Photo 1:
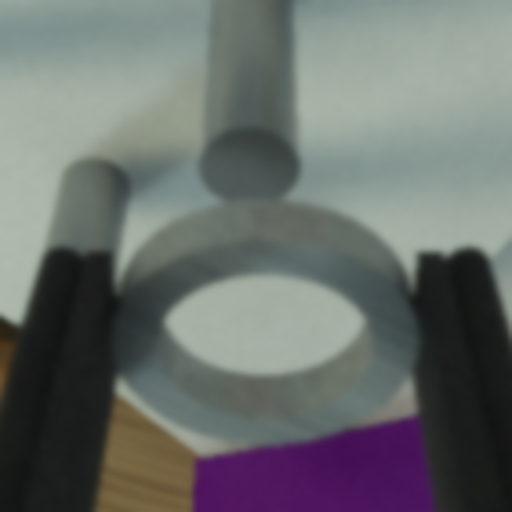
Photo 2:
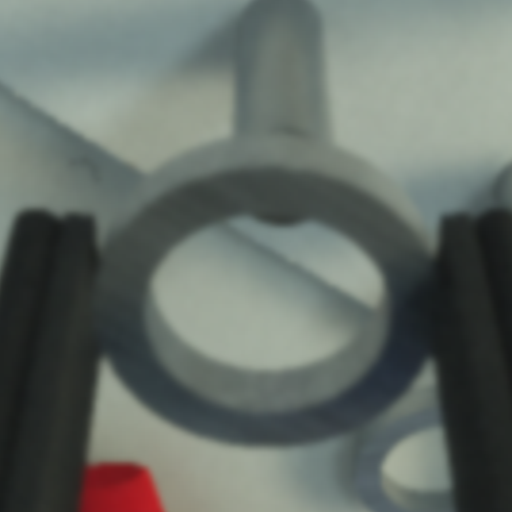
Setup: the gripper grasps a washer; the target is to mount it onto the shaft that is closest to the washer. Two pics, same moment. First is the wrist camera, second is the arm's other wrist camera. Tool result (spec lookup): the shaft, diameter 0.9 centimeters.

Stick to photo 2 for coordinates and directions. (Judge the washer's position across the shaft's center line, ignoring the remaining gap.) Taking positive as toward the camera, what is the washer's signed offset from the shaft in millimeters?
+1 mm
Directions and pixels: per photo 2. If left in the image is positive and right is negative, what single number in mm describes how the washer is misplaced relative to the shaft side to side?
+1 mm
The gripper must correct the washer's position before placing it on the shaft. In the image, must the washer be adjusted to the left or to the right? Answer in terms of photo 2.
To the right
